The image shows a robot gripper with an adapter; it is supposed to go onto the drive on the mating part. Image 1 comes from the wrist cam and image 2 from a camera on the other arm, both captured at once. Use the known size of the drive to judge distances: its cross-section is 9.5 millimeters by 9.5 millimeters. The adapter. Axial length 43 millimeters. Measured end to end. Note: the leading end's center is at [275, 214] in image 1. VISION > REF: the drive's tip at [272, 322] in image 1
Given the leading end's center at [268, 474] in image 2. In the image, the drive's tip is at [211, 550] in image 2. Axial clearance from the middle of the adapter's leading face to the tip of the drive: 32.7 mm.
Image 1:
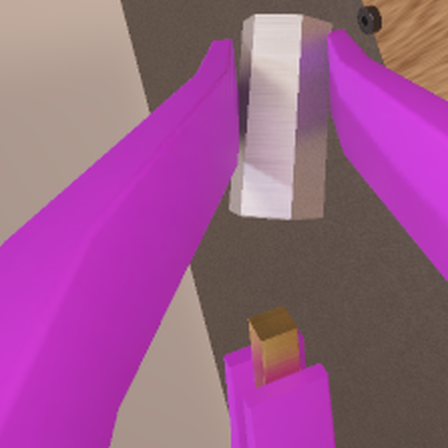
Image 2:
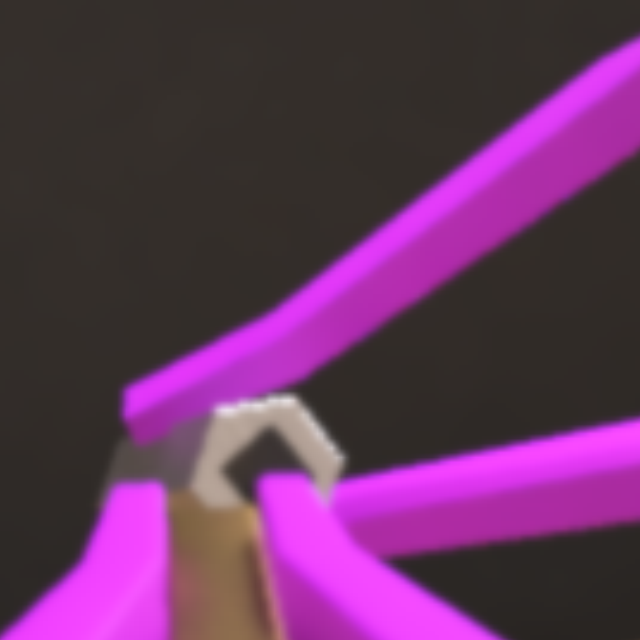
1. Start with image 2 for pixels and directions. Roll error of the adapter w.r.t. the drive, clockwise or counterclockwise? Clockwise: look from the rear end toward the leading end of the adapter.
Clockwise
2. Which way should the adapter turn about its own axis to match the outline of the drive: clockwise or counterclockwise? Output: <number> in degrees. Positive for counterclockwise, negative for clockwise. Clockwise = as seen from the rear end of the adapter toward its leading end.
35
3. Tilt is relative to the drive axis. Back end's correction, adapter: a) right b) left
a
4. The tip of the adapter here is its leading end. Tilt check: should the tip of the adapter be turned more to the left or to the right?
left
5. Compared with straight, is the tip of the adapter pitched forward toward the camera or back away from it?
The tip is pitched forward toward the camera.
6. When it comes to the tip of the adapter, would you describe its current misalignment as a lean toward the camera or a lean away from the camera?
Toward
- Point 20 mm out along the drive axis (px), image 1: [265, 248]
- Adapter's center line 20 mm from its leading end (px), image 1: [281, 122]
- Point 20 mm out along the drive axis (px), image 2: [206, 501]
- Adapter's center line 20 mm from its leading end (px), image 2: [215, 484]
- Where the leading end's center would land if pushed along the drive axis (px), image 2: [289, 547]
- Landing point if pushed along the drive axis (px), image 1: [286, 343]
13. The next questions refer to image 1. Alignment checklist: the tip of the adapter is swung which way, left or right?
left
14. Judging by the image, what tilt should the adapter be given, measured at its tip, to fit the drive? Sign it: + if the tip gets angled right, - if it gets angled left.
9°
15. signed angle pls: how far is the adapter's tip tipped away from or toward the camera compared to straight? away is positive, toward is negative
-24°
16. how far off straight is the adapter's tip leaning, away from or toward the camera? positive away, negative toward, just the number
-24°
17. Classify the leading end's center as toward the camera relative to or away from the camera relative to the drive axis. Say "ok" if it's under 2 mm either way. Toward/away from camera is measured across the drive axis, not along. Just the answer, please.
Toward
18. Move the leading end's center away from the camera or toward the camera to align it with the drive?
Away
